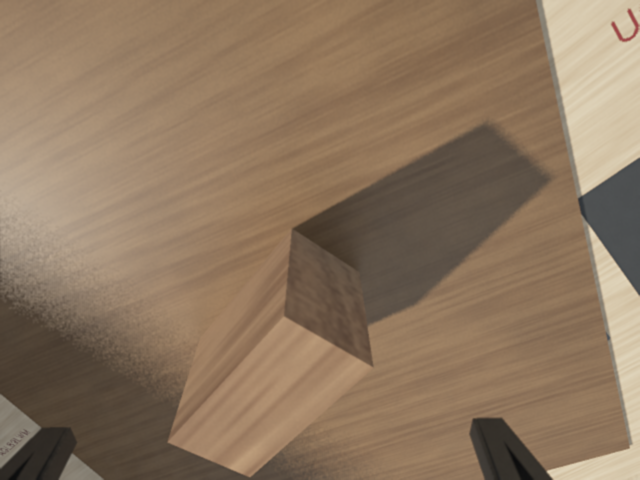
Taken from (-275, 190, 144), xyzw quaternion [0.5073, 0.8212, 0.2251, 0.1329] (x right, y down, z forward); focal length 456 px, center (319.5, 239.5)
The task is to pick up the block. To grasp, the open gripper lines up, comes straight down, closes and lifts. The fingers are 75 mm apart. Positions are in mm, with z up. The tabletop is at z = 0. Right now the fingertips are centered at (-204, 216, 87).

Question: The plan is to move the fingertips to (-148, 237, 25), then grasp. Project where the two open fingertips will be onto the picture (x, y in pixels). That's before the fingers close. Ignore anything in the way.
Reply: (176, 392) and (376, 388)

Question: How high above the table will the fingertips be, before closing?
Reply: 25 mm

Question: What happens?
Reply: It slips out as the fingers close.

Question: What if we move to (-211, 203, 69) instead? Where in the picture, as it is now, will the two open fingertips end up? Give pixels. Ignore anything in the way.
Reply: (55, 324) and (410, 315)

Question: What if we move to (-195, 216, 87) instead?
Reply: (64, 462) and (441, 454)

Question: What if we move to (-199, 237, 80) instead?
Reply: (180, 447) and (521, 439)
